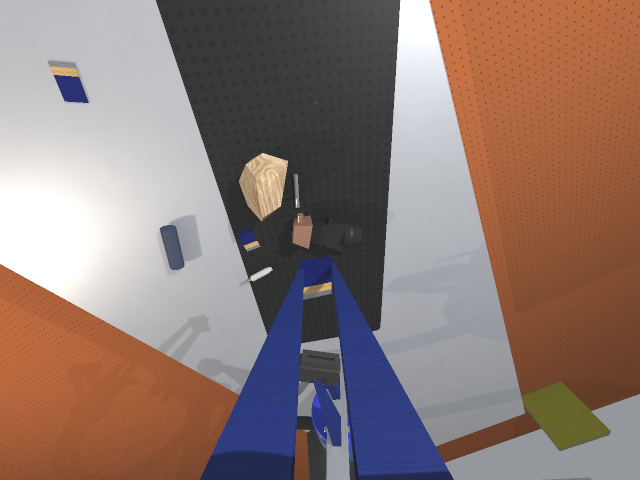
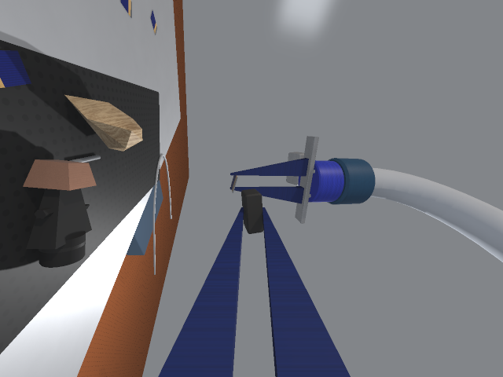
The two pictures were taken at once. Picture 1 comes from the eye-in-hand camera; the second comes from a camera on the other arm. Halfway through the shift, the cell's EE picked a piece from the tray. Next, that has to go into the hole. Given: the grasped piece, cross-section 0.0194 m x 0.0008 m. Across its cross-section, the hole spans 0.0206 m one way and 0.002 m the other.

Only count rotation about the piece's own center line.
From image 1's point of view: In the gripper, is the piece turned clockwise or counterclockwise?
Counterclockwise
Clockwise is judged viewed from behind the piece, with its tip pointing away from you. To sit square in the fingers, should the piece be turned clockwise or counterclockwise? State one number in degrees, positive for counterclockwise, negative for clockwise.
-14
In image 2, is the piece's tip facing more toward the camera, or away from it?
Toward
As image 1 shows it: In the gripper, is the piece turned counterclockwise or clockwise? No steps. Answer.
Counterclockwise
